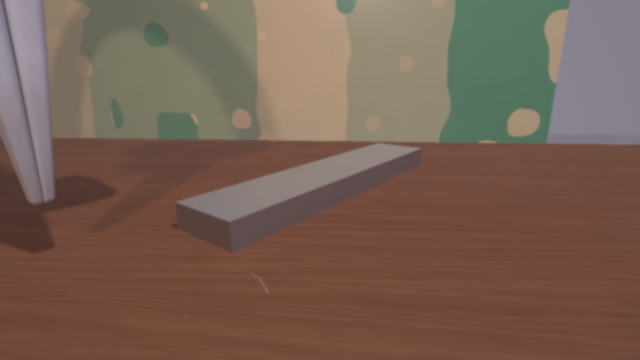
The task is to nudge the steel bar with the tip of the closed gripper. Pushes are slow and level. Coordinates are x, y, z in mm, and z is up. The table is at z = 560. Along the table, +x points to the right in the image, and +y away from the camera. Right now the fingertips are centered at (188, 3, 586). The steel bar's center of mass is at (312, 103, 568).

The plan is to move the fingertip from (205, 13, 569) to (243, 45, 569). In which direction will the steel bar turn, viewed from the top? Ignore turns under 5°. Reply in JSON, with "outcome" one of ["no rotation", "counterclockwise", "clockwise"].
{"outcome": "no rotation"}
